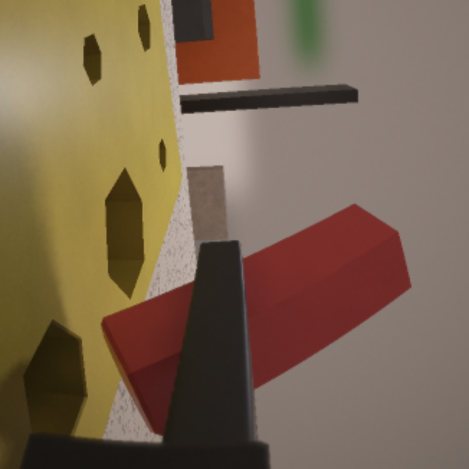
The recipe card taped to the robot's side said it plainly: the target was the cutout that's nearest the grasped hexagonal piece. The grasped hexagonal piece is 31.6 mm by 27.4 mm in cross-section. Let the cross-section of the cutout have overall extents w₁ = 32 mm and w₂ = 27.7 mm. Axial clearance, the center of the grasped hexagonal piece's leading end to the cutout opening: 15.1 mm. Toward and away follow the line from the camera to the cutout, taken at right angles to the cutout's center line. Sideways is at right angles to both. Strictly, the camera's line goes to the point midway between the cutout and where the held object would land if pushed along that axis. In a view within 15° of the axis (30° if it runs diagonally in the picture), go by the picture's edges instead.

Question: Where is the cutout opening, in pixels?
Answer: (59, 388)
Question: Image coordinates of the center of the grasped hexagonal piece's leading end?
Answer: (126, 381)
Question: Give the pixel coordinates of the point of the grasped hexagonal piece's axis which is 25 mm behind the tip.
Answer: (225, 336)
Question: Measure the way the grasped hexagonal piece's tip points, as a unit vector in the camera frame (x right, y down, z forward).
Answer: [-0.86, 0.27, -0.43]
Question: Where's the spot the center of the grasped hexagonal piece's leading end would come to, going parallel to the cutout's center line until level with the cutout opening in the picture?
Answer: (63, 375)
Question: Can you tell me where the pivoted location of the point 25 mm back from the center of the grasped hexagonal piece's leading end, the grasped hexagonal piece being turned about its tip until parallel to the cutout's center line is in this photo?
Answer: (242, 385)
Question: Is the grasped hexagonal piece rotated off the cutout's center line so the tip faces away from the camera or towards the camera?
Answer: towards
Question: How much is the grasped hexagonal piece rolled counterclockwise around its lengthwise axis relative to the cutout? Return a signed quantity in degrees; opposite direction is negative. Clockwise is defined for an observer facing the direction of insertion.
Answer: 6
